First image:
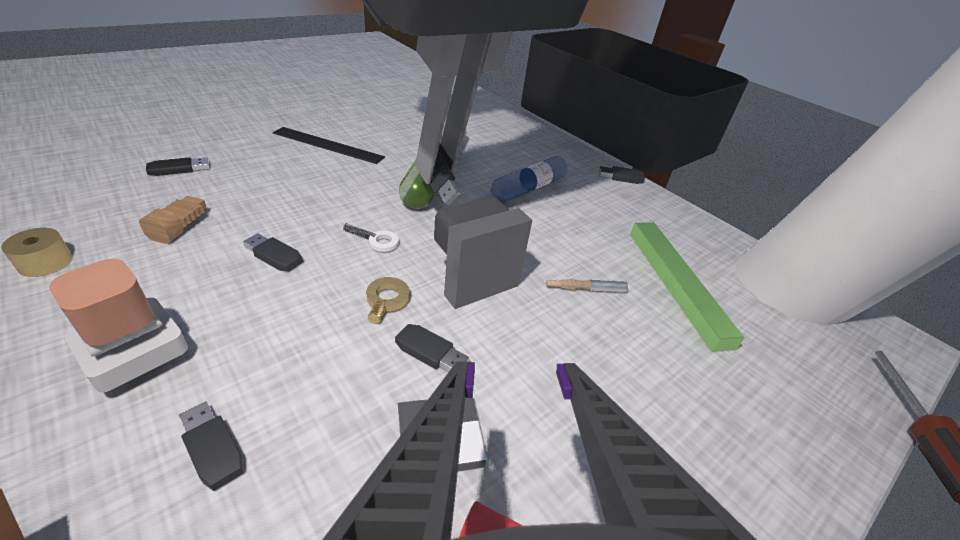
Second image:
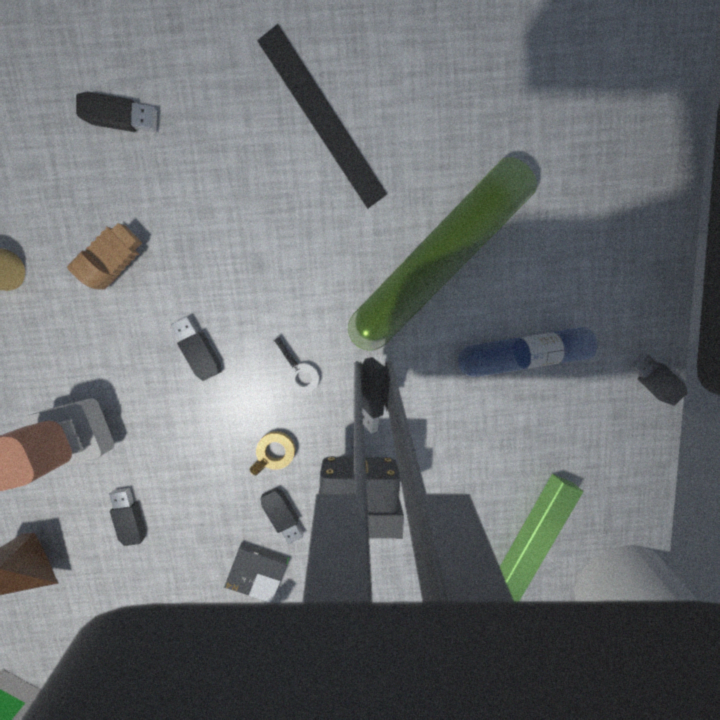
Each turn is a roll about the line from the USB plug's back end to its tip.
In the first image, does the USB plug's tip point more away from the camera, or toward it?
Toward

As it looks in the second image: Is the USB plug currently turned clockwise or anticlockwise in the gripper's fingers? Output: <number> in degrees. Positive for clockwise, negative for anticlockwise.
-29

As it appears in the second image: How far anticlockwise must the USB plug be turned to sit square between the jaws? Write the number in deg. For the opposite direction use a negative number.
-29

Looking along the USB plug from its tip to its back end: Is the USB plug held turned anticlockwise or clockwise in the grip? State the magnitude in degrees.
Clockwise, 29°
